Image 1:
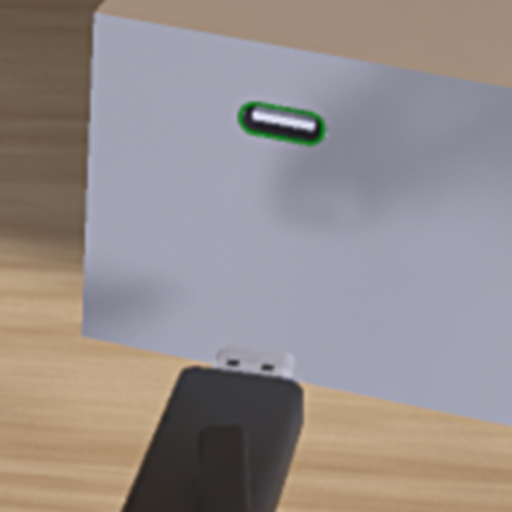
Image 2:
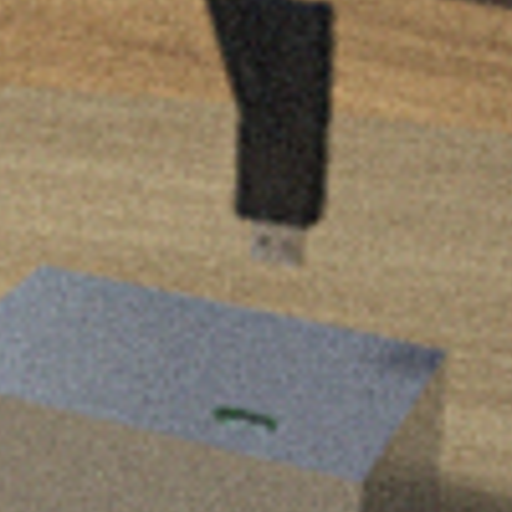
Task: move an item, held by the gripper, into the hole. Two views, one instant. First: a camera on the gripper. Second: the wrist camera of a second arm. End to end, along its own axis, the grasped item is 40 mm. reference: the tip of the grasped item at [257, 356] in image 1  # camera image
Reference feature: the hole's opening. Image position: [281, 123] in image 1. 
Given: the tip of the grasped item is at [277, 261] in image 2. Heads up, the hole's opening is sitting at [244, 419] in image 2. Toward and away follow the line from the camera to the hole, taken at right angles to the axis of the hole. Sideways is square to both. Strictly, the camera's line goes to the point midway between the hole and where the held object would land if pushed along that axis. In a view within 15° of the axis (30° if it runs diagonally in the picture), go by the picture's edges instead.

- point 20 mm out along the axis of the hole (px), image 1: [241, 205]
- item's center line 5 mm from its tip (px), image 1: [246, 384]
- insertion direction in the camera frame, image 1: [0.23, -0.59, 0.77]
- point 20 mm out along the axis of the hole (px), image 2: [244, 297]
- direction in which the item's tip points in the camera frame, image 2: [-0.06, 0.87, 0.49]
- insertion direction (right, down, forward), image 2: [-0.03, 0.83, 0.56]
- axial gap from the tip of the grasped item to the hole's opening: 16.6 mm
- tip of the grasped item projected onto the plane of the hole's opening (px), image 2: [276, 356]
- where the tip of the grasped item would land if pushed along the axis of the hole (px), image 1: [287, 281]
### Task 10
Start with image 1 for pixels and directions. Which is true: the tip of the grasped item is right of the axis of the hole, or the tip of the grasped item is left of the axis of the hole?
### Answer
right
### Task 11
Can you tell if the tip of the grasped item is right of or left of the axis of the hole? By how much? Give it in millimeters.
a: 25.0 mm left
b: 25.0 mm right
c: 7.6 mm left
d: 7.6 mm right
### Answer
d
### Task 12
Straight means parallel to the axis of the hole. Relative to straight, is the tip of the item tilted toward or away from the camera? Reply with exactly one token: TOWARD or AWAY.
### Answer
TOWARD
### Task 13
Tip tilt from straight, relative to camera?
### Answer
4.9° toward the camera.
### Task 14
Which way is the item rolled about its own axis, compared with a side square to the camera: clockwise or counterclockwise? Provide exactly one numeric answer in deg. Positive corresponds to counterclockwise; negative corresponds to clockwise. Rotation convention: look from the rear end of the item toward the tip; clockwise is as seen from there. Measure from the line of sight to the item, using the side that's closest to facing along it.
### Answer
16.1
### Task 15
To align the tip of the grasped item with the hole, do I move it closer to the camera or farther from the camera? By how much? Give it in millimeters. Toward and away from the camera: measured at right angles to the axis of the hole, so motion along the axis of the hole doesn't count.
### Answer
closer, 17.2 mm
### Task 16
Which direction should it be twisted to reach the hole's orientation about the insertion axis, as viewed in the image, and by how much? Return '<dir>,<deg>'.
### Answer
clockwise,5.2
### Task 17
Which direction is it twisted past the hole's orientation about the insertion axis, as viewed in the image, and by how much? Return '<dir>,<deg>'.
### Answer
counterclockwise,5.2
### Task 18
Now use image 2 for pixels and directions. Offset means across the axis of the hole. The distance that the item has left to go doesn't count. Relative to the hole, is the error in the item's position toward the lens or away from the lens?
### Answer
Away from the lens
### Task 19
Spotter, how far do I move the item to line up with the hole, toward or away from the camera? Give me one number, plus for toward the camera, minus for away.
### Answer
+18.2 mm
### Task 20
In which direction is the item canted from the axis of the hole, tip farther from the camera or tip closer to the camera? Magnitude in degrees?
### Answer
closer, 4.7°
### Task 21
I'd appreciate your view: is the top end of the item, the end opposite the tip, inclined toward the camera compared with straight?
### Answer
No
